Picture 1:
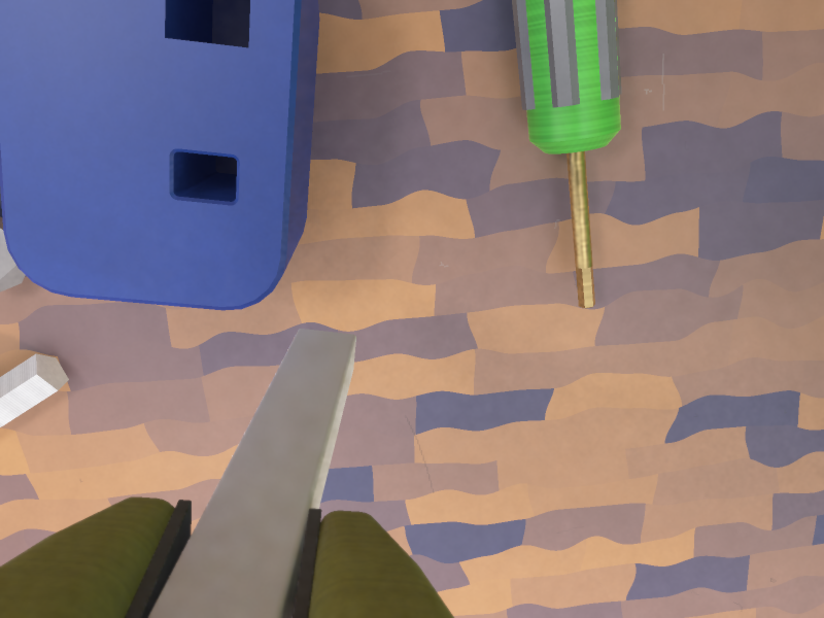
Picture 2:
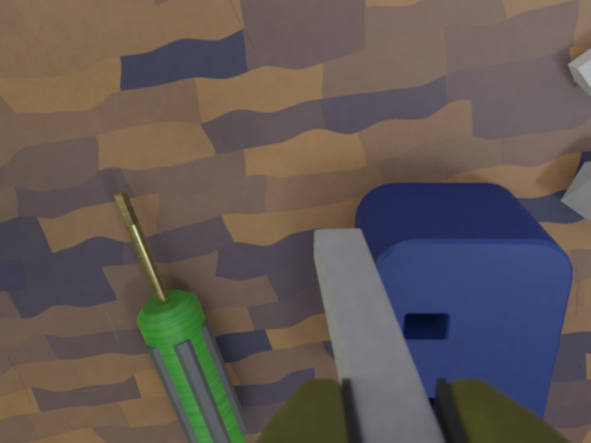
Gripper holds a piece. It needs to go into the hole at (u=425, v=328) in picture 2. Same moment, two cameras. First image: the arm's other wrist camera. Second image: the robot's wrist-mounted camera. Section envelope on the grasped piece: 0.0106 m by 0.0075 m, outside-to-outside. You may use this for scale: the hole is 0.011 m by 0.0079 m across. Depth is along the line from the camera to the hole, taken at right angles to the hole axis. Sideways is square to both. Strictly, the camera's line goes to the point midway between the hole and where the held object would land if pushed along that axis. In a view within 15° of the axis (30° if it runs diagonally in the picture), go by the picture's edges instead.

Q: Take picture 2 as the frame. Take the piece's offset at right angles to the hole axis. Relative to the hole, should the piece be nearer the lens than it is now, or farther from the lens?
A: Farther
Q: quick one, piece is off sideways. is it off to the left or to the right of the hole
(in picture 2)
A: to the left
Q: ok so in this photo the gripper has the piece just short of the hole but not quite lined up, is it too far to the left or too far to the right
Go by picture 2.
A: too far to the left
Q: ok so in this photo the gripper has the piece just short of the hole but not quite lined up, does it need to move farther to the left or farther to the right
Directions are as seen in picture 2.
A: farther to the right
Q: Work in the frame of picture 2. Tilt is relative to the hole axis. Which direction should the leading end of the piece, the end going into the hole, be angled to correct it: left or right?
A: right
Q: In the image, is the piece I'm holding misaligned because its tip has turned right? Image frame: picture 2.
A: No
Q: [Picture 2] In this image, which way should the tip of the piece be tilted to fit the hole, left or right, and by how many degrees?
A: Right, 4 degrees
